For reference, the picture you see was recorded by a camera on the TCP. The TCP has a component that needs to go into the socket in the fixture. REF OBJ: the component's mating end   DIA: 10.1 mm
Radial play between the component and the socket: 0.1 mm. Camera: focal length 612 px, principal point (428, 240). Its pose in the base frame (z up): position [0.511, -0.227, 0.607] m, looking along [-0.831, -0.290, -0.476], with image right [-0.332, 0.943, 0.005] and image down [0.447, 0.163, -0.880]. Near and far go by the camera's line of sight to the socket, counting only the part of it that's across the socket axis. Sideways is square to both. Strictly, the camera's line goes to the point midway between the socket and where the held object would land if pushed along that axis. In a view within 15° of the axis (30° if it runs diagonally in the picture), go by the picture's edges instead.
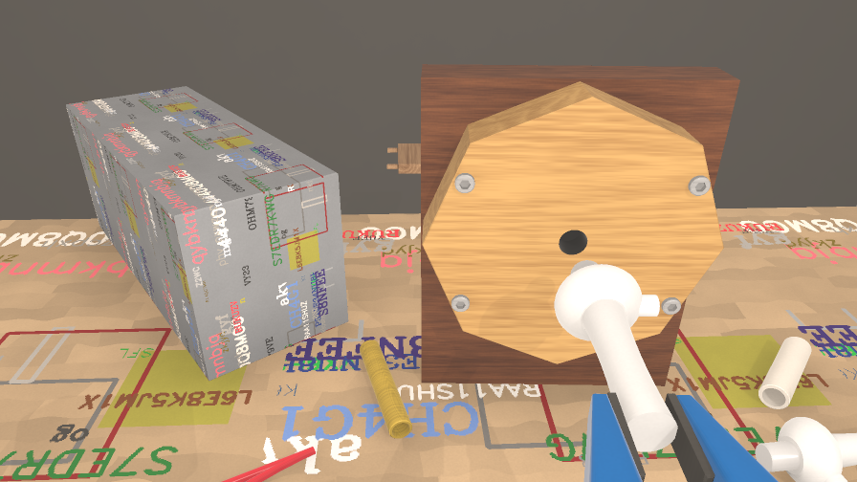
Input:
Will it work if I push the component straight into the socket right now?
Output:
Yes. It's lined up and straight, so slide it straight in.

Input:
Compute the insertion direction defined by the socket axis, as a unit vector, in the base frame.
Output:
[-0.95, -0.32, 0.00]

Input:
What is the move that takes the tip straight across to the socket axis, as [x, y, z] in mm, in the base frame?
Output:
[0.0, 0.0, -0.1]

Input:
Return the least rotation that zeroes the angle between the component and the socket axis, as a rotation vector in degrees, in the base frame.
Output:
[0, 0, 0]

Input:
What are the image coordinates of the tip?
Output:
(585, 272)

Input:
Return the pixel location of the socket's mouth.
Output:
(573, 242)

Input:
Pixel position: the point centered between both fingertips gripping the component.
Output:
(637, 405)

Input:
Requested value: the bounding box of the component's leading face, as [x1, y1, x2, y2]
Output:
[570, 260, 600, 284]

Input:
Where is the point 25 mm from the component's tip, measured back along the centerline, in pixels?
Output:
(603, 317)

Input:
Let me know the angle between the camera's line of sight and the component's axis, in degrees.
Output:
34

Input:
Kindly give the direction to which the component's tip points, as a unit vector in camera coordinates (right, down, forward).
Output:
[0.02, -0.48, 0.88]

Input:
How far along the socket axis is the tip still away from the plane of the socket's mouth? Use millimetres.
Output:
21 mm

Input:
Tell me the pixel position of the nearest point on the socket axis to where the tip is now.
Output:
(585, 272)

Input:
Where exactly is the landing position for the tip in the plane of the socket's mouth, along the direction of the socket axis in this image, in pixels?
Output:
(573, 242)
